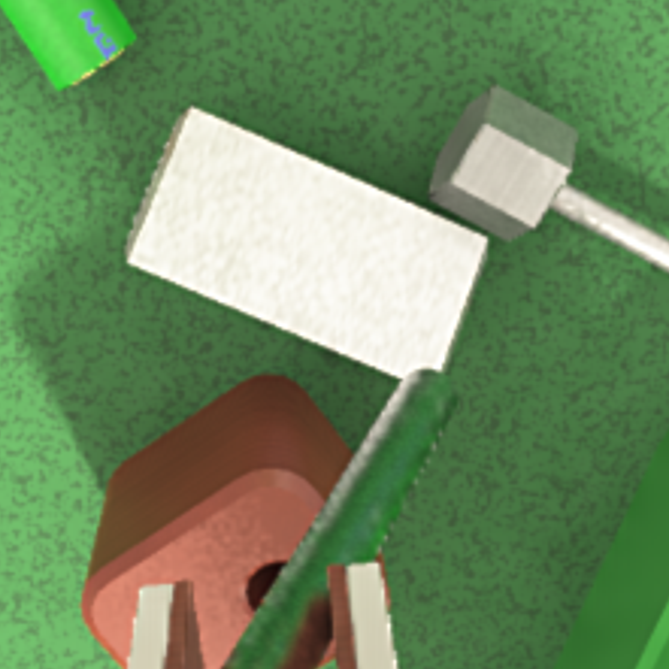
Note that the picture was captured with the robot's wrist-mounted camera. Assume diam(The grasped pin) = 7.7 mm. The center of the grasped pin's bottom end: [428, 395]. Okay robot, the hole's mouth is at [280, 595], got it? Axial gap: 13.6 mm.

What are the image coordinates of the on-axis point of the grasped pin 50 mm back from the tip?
[306, 605]
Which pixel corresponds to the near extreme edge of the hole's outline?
[275, 564]
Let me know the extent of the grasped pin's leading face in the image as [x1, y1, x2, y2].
[399, 367, 457, 422]
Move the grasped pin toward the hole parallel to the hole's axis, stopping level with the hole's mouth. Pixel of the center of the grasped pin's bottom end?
[417, 359]
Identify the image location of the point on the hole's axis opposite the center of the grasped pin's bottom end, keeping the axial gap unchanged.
[282, 643]
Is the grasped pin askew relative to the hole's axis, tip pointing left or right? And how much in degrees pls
right, 20°
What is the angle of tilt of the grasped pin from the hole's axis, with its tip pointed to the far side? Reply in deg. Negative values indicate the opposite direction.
-2
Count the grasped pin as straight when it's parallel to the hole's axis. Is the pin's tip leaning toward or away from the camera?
It's leaning toward the camera.
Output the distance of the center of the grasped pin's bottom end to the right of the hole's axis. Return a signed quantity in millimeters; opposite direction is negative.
24
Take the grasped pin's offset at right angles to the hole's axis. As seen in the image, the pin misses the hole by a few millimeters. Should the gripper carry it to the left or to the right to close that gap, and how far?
To the left, 24 mm
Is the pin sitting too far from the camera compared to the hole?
No
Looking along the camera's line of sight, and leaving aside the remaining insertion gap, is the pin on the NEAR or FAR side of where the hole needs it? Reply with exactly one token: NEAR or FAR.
NEAR
